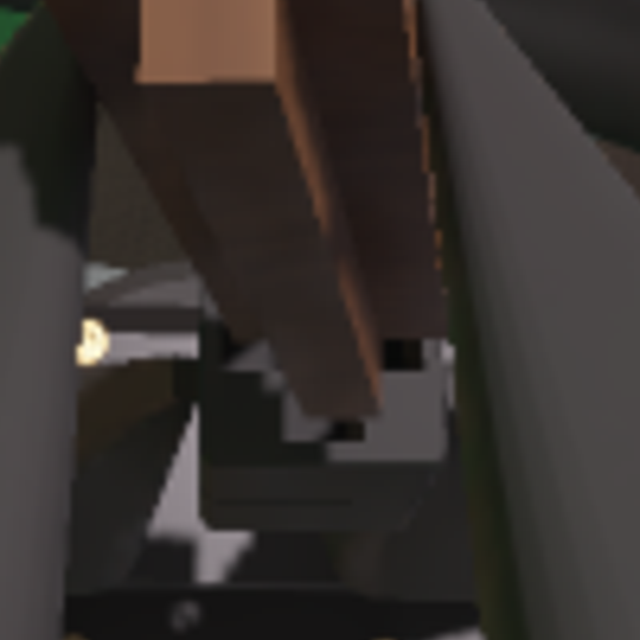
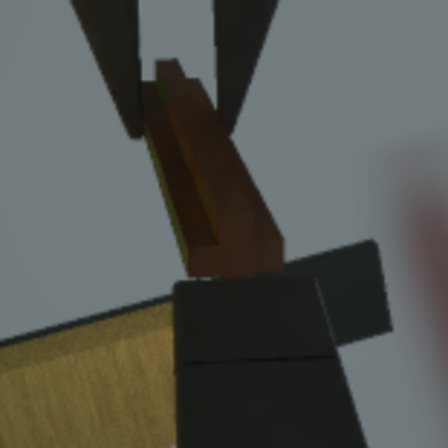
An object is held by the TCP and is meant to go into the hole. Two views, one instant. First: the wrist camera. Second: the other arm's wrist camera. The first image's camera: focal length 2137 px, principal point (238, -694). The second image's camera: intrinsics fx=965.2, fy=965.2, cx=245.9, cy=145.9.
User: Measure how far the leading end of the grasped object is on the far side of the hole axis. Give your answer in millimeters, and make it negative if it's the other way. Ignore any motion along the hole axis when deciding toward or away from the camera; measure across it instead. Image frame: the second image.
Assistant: -1.5
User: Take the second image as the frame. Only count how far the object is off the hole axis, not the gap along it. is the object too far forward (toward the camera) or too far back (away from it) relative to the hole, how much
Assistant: too far forward, 1.5 mm
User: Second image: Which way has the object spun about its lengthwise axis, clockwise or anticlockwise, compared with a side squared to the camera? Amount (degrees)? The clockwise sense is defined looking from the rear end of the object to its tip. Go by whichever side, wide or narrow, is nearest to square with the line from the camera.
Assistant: anticlockwise, 19.6°
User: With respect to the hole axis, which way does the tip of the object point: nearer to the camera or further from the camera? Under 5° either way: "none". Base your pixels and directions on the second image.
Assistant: none
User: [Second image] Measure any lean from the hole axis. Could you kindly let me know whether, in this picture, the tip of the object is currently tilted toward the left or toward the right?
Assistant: The tip is tilted toward the right.
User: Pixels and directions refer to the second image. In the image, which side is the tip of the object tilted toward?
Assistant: Right
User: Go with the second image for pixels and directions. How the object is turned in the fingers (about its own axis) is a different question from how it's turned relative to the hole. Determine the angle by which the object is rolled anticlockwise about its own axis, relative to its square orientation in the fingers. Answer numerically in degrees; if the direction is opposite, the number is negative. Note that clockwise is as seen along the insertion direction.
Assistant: 0.0
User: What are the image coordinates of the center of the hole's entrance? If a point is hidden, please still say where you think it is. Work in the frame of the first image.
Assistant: (321, 329)
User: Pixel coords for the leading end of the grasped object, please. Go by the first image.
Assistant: (341, 299)
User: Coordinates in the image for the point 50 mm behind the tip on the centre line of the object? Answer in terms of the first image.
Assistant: (273, 93)
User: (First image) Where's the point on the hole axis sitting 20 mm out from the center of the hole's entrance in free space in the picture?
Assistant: (335, 270)
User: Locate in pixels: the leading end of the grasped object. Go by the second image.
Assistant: (236, 259)
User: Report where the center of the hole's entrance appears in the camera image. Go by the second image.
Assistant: (244, 338)
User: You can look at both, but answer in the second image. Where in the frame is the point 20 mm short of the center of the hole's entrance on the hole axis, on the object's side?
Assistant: (232, 263)
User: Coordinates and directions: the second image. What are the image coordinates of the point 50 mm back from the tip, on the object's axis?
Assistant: (185, 136)
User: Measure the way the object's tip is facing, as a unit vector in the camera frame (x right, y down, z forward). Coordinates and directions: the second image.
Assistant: [0.21, 0.37, -0.90]
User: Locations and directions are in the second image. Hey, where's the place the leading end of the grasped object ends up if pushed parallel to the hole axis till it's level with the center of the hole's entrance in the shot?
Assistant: (247, 327)
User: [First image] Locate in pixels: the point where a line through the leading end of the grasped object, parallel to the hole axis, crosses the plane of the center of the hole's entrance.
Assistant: (328, 351)
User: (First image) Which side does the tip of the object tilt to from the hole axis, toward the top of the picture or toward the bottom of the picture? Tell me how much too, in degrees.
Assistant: up, 0.3°
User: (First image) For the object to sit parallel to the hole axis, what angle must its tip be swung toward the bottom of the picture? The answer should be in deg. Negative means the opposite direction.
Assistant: 0.3
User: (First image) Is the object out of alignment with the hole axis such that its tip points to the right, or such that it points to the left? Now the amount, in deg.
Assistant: right, 6.9°
